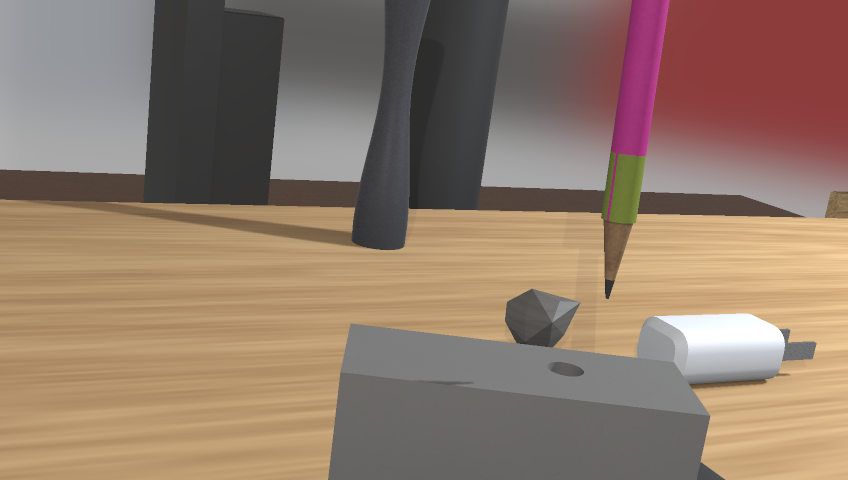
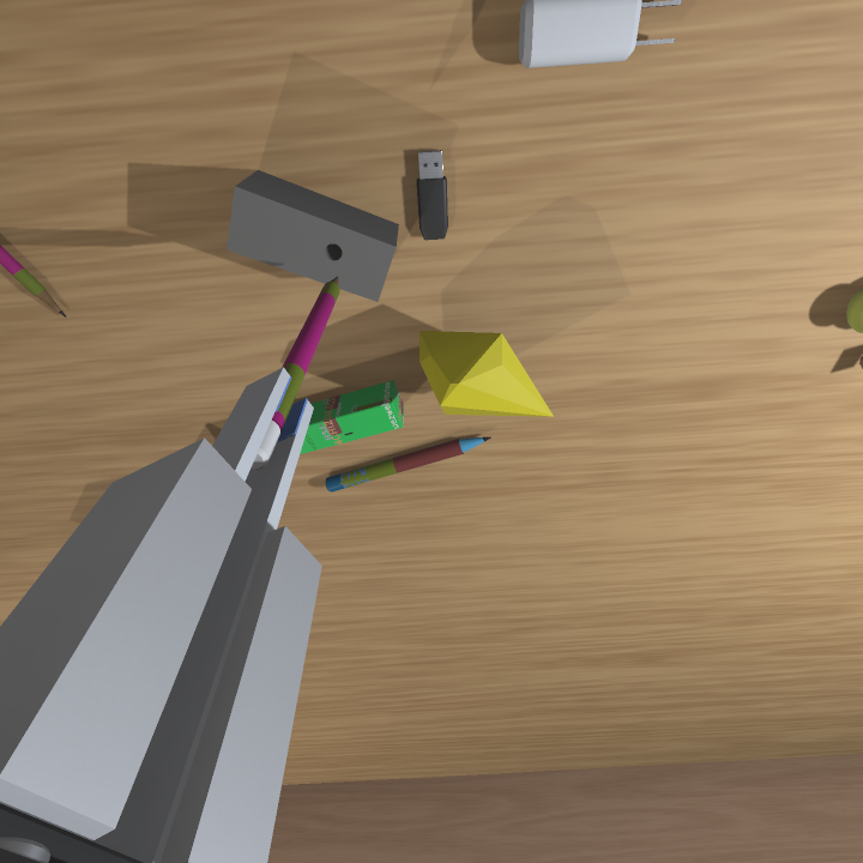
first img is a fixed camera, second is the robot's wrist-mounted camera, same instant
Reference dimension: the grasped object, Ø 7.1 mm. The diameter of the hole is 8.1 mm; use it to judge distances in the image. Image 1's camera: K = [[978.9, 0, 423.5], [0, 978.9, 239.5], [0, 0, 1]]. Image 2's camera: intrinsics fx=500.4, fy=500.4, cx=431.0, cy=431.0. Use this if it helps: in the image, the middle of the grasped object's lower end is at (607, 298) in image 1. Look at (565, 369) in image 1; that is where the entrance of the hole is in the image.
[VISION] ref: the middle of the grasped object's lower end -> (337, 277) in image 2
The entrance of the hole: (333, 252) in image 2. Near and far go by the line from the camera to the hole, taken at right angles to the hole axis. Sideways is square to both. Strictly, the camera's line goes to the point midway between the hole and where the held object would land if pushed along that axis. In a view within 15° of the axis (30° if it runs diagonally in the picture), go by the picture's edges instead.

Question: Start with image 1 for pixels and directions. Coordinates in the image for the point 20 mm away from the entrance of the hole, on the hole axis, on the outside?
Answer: (580, 281)

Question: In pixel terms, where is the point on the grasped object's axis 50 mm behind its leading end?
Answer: (642, 57)

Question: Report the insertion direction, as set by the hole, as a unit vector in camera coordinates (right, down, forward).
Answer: [-0.13, 0.96, 0.24]

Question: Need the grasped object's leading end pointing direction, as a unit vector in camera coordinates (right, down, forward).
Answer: [-0.10, 0.97, 0.22]

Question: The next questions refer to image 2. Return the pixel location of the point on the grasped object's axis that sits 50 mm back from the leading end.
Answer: (317, 319)

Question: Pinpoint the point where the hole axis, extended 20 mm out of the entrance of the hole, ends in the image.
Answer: (327, 266)

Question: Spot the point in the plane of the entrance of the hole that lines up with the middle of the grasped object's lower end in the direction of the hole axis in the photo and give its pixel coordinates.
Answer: (342, 264)

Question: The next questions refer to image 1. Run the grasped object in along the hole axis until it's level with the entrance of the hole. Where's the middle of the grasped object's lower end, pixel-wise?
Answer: (592, 379)

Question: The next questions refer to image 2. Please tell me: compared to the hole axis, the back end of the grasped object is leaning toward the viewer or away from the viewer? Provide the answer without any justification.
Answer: toward

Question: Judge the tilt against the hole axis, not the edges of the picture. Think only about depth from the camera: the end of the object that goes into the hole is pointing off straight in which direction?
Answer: Away from the camera

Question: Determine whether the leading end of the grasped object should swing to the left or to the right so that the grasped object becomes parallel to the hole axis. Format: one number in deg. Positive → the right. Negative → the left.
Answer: -2

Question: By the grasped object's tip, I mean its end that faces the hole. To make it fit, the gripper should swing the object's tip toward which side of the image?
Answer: Left

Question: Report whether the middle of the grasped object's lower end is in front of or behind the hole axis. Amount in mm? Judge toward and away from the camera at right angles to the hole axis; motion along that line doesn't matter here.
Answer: behind, 3 mm

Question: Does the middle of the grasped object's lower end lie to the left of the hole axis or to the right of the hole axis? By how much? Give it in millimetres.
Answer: right, 6 mm

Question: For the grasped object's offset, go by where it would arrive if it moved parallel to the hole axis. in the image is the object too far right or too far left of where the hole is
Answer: too far right
